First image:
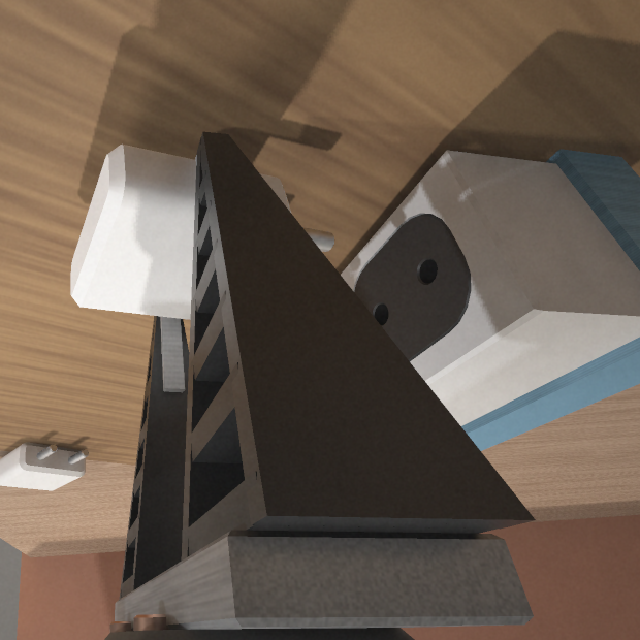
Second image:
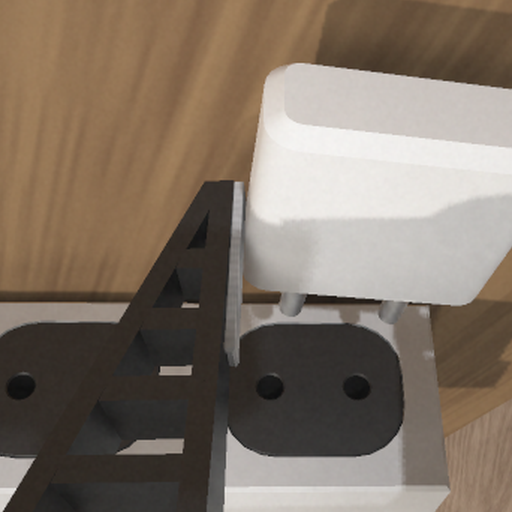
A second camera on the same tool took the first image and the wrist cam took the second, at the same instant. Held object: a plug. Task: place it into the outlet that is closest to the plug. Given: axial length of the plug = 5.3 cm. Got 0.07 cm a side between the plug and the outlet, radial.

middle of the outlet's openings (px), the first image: [402, 294]
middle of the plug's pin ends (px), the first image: [305, 267]
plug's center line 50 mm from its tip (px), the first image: [103, 235]
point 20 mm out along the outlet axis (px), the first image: [329, 289]
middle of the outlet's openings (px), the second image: [313, 386]
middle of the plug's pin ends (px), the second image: [339, 311]
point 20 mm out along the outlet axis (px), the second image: [319, 345]
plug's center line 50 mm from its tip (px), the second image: [416, 126]
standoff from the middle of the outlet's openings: 27 mm
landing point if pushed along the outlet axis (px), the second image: [329, 371]
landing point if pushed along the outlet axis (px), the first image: [405, 274]
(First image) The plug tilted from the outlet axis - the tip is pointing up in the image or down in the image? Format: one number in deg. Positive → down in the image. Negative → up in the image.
4
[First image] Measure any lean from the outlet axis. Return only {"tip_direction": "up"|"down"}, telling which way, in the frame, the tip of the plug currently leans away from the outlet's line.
{"tip_direction": "down"}
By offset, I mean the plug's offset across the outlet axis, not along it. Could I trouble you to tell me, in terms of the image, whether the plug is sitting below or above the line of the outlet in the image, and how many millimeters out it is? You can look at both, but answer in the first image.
Above, 5 mm
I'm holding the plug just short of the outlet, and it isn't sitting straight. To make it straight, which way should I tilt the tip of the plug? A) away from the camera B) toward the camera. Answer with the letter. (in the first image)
B
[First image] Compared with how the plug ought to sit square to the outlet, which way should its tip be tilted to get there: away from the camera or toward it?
Toward it
